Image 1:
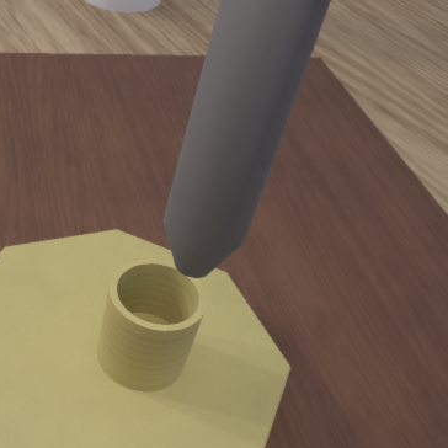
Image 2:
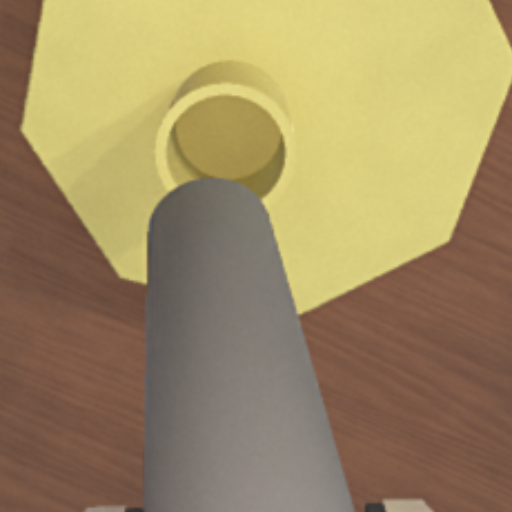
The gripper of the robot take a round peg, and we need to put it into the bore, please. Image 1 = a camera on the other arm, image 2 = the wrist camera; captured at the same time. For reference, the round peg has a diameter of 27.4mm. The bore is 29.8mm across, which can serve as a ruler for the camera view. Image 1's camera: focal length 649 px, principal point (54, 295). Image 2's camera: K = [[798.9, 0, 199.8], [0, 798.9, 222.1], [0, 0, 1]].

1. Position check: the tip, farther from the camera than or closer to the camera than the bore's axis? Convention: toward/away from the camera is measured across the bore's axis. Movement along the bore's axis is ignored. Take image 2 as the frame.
Farther

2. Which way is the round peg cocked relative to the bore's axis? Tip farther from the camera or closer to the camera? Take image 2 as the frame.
Closer

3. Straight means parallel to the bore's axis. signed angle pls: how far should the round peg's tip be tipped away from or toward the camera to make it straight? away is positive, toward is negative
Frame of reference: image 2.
+6°

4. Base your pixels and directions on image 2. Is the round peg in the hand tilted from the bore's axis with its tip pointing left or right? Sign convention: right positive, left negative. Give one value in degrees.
-8

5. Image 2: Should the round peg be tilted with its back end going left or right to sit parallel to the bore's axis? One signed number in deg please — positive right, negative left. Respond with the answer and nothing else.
-8

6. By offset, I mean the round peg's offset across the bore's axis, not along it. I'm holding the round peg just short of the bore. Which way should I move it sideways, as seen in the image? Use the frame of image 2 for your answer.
Right.

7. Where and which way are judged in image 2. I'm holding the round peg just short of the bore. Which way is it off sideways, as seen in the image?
Left.

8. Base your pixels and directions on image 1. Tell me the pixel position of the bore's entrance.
(158, 292)

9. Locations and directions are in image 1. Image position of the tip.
(191, 268)

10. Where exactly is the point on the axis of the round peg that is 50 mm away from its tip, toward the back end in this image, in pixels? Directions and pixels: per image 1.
(233, 132)

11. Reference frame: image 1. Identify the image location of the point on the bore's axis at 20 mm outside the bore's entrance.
(169, 252)

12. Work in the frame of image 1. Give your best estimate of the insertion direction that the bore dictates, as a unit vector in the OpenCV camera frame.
[-0.08, 0.68, 0.73]

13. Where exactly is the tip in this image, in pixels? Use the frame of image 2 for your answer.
(205, 202)

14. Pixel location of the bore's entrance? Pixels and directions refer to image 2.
(225, 154)

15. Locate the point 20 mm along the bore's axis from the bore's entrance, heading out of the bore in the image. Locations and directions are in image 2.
(222, 177)

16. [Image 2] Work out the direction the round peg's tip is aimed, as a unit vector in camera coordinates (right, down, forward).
[-0.05, -0.46, 0.89]

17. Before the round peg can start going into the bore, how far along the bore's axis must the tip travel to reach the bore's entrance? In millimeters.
12 mm

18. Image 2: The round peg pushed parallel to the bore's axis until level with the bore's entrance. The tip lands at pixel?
(208, 186)

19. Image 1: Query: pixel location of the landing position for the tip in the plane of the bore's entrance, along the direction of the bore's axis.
(183, 292)
